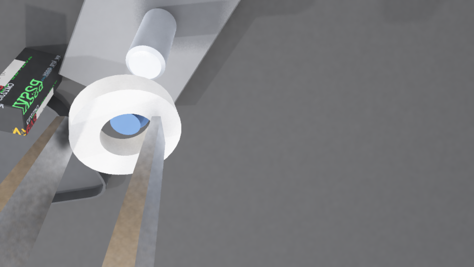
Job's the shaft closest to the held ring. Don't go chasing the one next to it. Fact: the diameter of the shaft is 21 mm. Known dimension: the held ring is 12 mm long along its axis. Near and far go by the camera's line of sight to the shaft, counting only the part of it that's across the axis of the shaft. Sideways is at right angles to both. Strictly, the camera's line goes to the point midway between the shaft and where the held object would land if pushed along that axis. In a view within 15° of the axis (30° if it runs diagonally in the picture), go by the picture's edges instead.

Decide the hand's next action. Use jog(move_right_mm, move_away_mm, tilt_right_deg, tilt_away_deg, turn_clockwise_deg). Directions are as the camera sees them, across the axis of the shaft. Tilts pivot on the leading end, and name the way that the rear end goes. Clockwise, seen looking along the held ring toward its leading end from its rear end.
jog(0.2, -0.3, -18, 9, 0)
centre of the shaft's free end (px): [145, 65]
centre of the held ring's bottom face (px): [124, 119]
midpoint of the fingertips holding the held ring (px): [113, 127]
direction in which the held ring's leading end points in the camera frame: [-0.34, -0.62, 0.71]
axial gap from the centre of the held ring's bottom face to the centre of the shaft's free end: 45 mm
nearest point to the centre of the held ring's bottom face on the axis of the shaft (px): [125, 118]
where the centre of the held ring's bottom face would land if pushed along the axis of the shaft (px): [144, 65]
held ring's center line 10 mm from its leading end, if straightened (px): [119, 134]
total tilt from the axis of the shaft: 19.7°
